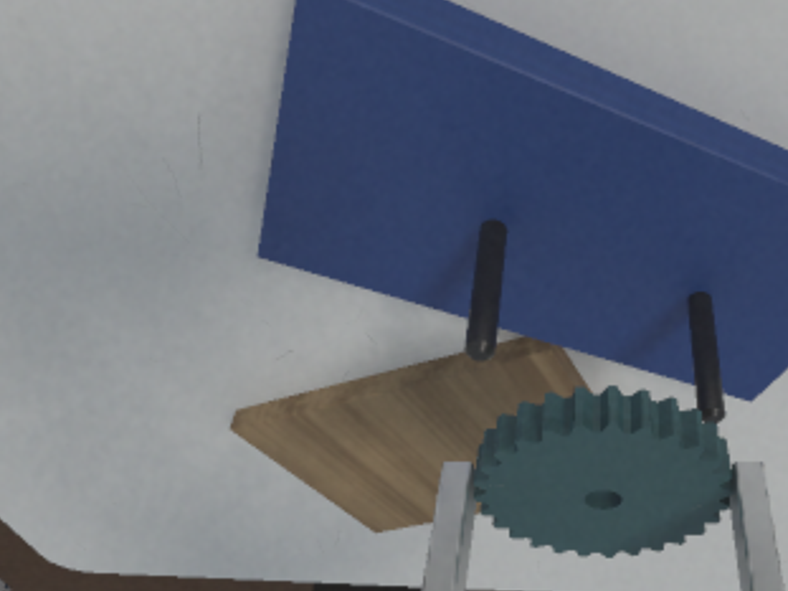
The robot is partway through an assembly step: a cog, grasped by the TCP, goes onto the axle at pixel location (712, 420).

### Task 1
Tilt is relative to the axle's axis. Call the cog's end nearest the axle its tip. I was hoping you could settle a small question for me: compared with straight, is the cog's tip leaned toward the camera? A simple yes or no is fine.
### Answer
No
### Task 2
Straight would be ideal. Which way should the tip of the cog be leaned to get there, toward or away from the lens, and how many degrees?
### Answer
Toward the lens, 2°
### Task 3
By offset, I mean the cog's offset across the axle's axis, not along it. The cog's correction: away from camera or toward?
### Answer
Away from the camera.
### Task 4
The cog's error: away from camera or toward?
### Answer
Toward the camera.
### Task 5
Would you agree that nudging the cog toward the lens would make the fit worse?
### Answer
Yes
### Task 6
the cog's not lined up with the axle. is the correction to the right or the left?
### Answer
to the right
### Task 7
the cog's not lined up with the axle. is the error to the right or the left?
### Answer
to the left
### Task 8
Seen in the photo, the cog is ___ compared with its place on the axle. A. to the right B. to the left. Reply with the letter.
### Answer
B
